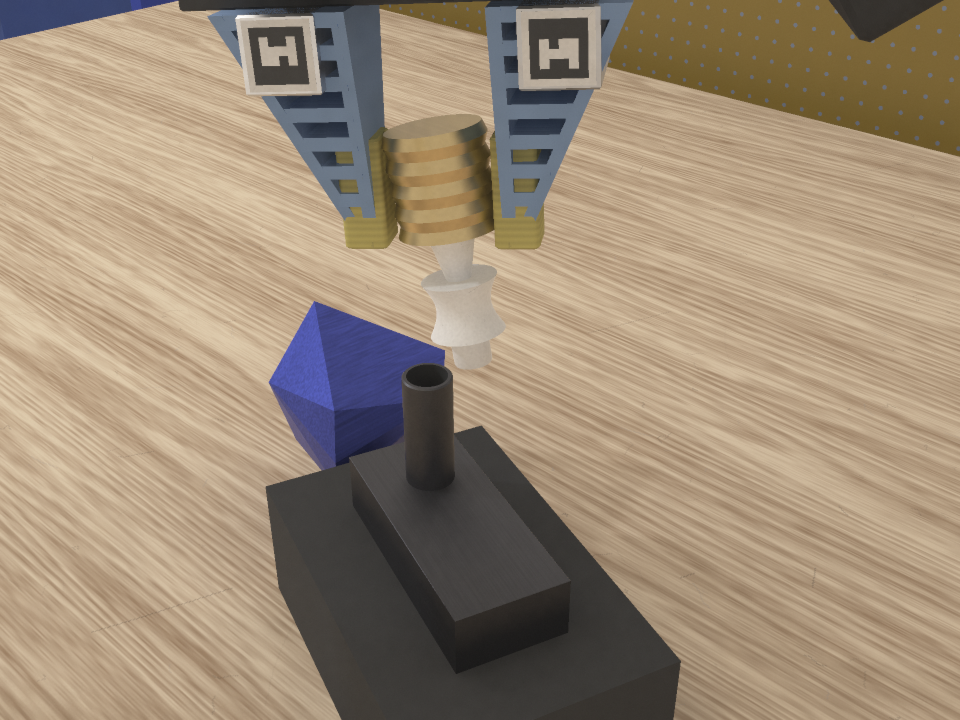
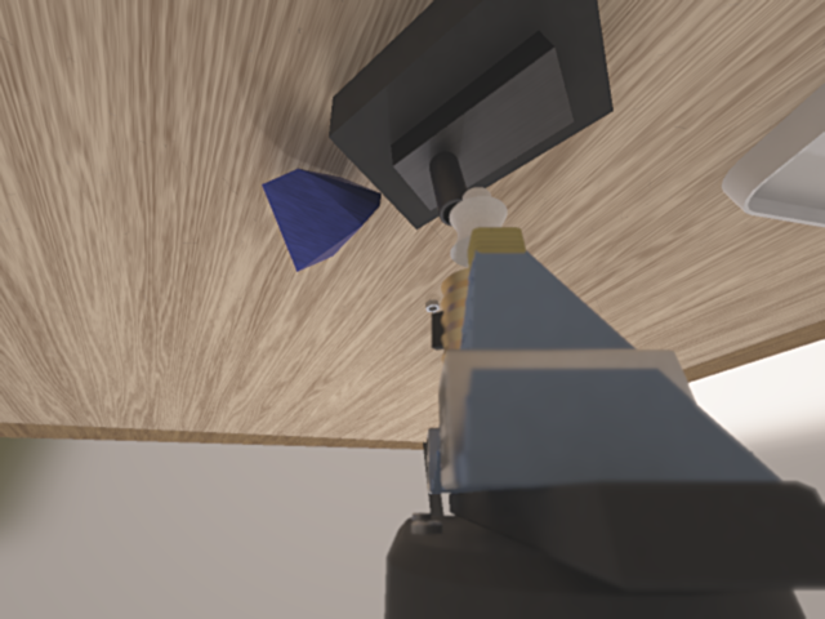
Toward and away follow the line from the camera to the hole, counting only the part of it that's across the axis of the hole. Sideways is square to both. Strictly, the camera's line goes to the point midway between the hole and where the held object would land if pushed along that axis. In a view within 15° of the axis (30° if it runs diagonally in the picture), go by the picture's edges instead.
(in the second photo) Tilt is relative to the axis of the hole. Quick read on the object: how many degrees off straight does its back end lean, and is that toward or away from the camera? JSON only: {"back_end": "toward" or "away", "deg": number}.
{"back_end": "away", "deg": 7.0}
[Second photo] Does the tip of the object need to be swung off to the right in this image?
No.
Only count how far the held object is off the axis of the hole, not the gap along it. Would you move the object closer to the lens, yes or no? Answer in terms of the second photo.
No
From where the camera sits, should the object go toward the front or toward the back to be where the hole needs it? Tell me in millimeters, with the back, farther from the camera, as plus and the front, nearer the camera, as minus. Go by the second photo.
+10.5 mm
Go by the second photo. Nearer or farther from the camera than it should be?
nearer
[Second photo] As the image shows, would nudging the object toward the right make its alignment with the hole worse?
Yes
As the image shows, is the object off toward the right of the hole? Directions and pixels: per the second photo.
Yes
